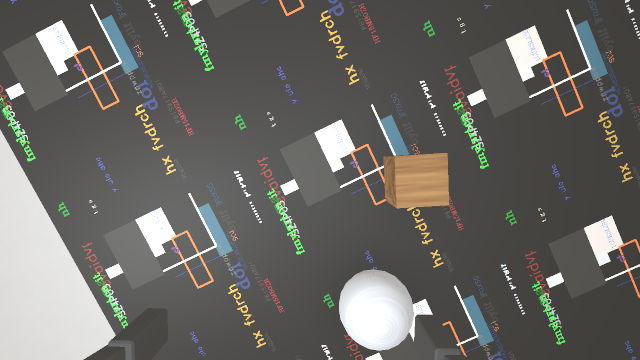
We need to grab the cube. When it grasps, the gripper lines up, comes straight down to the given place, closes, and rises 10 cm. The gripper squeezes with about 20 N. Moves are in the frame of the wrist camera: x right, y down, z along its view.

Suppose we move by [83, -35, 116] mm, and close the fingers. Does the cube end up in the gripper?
Yes

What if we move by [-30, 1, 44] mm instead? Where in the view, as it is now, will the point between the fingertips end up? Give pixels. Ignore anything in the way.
[238, 282]

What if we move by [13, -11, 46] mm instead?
[325, 257]

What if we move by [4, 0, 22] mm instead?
[305, 300]

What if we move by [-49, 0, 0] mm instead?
[148, 327]

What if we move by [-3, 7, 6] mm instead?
[284, 338]
